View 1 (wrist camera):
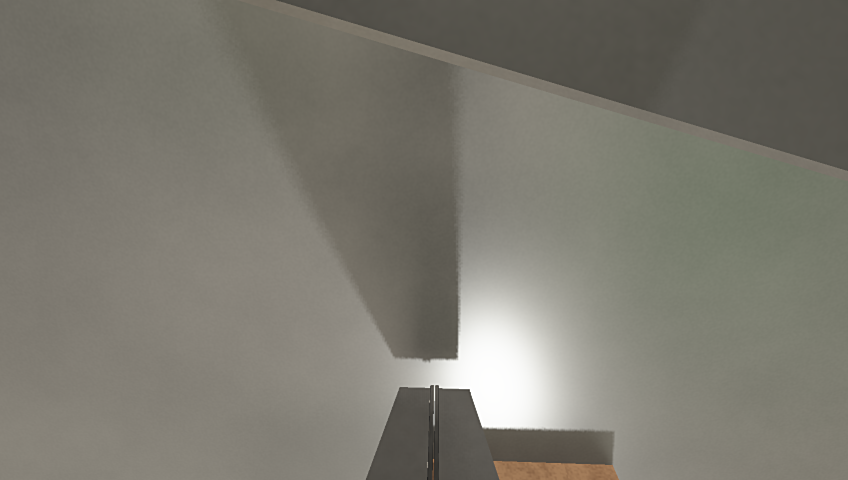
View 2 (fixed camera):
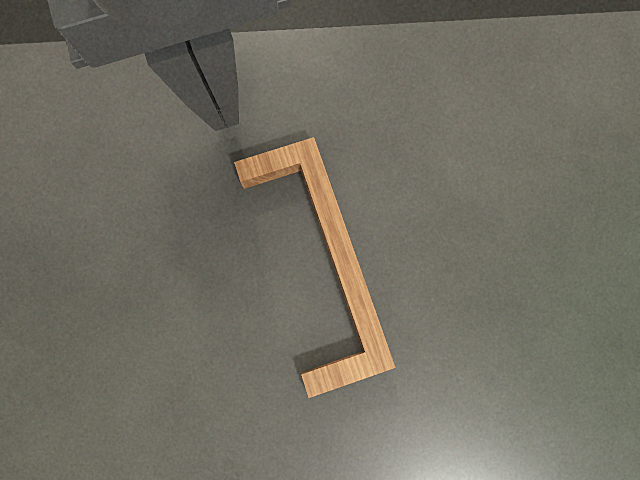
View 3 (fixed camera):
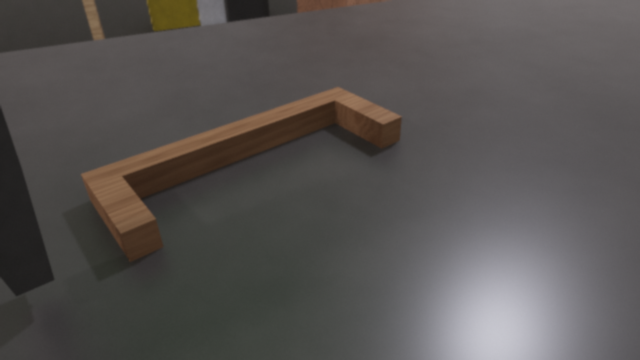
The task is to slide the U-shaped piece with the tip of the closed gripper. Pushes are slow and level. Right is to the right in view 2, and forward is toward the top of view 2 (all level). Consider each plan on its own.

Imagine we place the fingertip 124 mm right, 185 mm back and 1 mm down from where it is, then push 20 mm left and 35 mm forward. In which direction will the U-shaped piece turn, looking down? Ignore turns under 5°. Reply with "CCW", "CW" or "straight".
straight

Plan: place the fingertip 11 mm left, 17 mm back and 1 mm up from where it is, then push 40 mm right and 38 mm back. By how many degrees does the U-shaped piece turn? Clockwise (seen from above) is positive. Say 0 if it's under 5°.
0

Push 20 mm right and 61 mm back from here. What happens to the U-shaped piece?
It slides, and turns counterclockwise by about 5° (seen from above).

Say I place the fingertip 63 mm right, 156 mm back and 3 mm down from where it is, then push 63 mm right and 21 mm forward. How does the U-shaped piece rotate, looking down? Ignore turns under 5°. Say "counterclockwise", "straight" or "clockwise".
counterclockwise

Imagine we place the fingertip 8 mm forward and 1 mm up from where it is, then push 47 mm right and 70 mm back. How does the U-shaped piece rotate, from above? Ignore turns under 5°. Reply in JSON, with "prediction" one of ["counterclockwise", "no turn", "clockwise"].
{"prediction": "no turn"}

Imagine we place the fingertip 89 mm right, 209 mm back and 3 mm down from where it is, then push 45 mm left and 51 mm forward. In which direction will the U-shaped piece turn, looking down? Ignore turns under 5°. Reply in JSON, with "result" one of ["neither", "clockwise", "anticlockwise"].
{"result": "clockwise"}

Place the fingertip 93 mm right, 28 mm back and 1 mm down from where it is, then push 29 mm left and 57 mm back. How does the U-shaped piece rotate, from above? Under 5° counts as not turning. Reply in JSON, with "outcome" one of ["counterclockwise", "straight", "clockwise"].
{"outcome": "counterclockwise"}

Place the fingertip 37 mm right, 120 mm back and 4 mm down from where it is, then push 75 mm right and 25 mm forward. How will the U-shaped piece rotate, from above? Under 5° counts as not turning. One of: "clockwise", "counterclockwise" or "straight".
counterclockwise

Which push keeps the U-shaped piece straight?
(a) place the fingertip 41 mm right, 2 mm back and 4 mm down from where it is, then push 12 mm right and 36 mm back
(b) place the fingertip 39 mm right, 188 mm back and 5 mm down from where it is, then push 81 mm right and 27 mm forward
(a)

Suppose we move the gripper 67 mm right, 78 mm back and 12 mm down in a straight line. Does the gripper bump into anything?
Yes

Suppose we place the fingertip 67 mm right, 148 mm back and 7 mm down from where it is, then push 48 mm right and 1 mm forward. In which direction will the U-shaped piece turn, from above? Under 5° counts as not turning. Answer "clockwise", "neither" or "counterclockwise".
counterclockwise

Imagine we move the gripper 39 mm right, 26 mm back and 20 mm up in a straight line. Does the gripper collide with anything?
No.
